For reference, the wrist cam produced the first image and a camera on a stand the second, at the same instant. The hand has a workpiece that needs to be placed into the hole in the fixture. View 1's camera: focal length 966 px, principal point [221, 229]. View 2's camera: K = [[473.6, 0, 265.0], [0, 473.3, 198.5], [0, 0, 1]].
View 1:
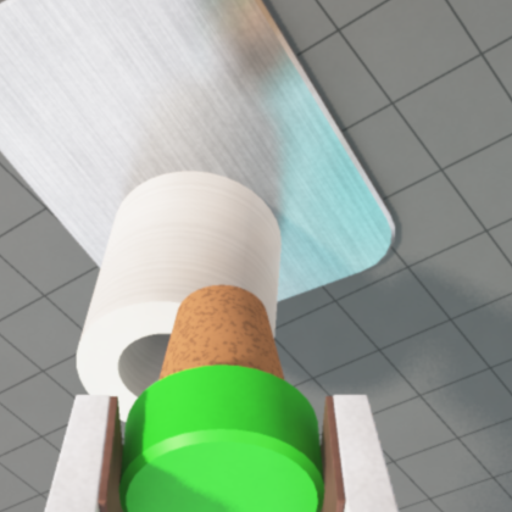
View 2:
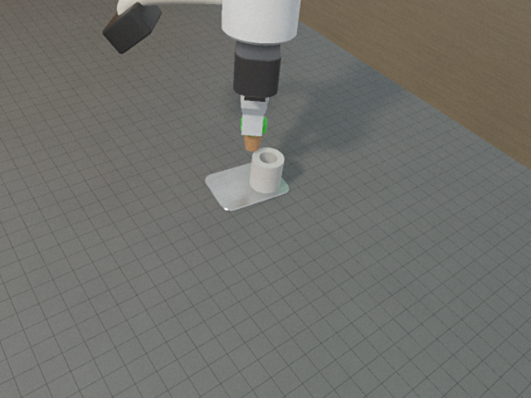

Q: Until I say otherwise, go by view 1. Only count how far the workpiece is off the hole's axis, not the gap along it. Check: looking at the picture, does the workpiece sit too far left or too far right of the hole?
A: Too far right
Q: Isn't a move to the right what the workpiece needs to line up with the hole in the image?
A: No
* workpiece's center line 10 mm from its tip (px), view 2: [252, 139]
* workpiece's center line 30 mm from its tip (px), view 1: [221, 481]
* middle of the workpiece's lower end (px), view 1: [221, 319]
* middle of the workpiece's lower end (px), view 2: [252, 147]
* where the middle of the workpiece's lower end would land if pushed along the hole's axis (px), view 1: [224, 300]
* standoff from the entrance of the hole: 4 mm
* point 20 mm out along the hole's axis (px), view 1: [155, 471]
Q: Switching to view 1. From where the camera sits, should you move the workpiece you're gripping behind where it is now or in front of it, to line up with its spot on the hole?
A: Behind
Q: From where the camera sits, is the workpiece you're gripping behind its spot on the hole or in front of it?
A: In front
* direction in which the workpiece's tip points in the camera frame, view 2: [-0.08, 0.78, 0.63]
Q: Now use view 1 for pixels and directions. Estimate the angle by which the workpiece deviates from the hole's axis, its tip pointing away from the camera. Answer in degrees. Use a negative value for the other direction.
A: +2
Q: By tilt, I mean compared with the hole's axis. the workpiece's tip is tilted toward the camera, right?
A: no
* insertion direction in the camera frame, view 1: [0.09, -0.63, 0.77]
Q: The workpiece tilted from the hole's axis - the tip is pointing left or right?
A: left
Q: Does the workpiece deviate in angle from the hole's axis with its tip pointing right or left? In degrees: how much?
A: left, 5°
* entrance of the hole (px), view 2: [268, 157]
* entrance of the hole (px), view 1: [173, 373]
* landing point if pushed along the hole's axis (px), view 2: [251, 150]
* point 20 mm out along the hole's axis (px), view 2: [270, 142]
